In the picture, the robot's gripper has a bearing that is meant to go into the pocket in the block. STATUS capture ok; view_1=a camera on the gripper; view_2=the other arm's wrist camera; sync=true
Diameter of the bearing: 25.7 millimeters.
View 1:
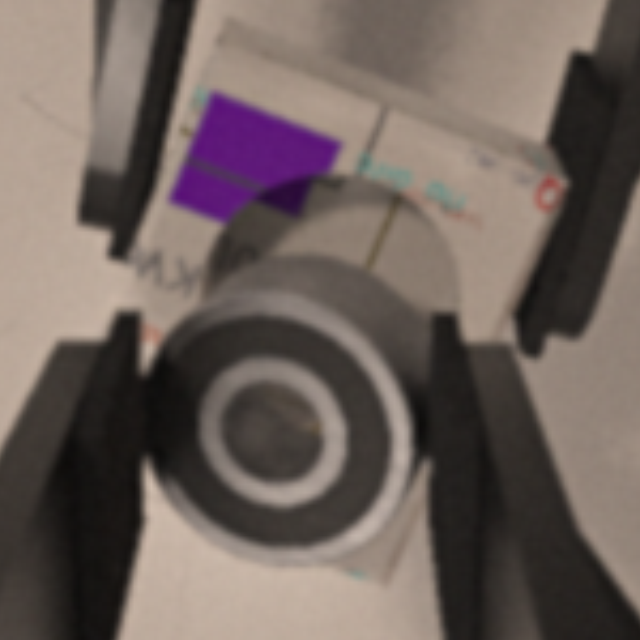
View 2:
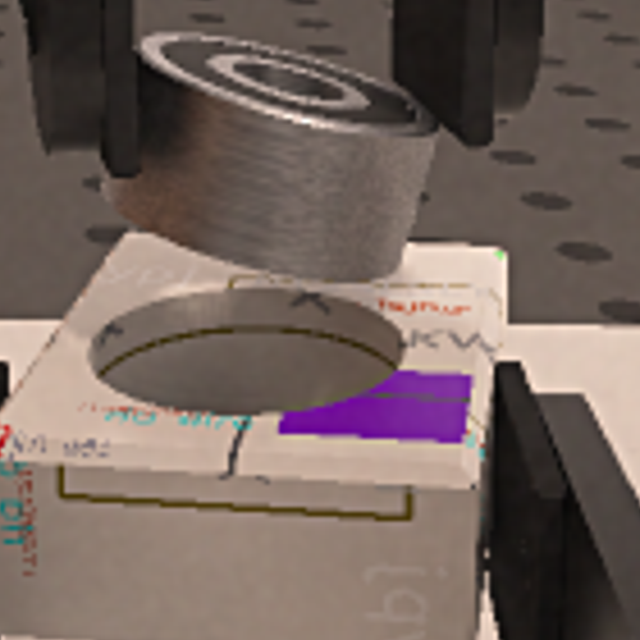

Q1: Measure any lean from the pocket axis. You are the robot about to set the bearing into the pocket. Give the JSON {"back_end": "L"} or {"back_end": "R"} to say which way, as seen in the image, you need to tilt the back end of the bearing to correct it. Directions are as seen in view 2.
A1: {"back_end": "L"}

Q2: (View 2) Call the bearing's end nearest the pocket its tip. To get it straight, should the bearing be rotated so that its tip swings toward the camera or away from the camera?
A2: Away from the camera

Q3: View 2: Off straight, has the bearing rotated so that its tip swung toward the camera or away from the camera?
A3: Toward the camera
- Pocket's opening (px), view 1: (330,300)
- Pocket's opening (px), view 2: (247,346)

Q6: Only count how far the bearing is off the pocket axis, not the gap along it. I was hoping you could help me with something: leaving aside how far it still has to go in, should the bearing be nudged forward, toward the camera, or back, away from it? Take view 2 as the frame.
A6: forward

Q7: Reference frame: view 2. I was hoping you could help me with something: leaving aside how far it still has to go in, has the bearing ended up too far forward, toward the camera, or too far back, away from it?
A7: back
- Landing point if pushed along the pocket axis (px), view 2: (253,320)
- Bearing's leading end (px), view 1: (312,383)
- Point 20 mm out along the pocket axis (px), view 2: (241,111)
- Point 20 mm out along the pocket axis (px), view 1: (330,373)
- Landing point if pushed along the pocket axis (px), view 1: (312,351)
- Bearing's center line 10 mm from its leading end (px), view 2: (282,108)
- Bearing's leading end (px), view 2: (251,222)
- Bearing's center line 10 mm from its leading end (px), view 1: (280,422)
